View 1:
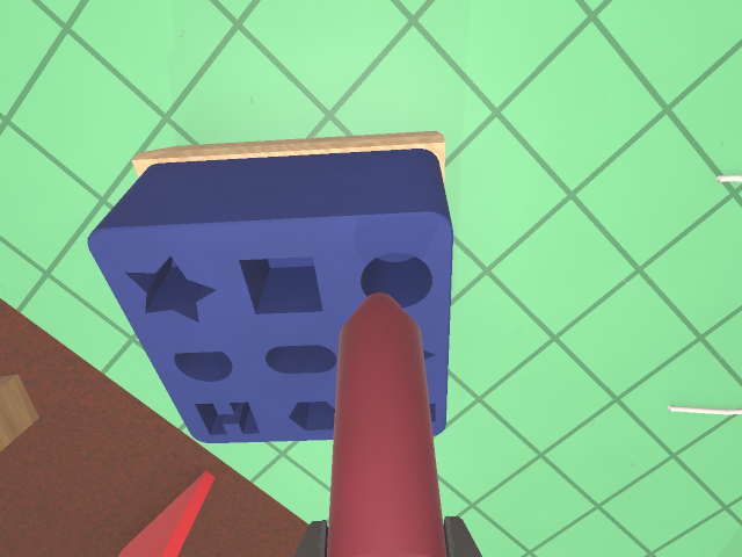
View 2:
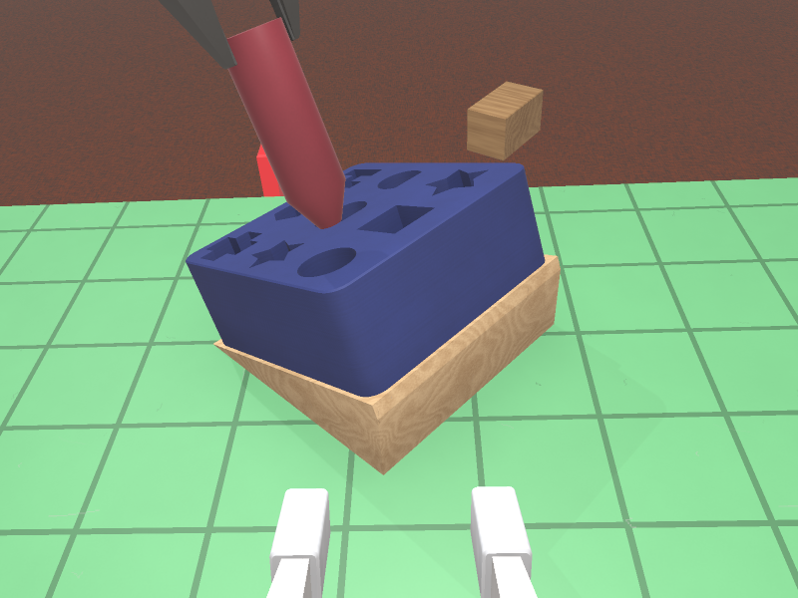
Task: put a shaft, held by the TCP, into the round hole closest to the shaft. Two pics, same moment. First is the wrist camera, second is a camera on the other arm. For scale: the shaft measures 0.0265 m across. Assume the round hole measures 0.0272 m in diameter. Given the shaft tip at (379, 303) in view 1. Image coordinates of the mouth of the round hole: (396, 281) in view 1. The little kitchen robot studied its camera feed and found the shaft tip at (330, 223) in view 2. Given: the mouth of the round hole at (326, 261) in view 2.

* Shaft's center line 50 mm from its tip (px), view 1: (383, 436)
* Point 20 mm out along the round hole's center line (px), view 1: (397, 319)
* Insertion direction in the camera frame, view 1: [0.01, -0.62, 0.78]
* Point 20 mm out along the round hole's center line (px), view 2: (311, 220)
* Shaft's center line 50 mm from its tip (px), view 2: (283, 111)
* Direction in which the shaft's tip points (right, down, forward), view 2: [0.34, 0.85, 0.40]
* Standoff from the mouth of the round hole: 16 mm
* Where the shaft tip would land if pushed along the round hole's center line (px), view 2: (342, 256)
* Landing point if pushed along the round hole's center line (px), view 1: (379, 274)

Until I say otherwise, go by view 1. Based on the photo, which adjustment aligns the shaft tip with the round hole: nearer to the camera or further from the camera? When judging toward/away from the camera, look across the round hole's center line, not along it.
Further

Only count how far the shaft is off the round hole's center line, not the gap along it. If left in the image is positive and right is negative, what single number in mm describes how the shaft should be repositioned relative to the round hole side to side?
-6 mm

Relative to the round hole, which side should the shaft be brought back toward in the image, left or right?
Right

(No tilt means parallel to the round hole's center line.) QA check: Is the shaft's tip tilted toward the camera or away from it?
The tip is tilted 3° toward the camera.

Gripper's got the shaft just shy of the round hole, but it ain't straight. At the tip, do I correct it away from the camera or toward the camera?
Away

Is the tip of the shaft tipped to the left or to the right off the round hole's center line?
Left

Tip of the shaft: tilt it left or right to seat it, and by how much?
Right by 2°
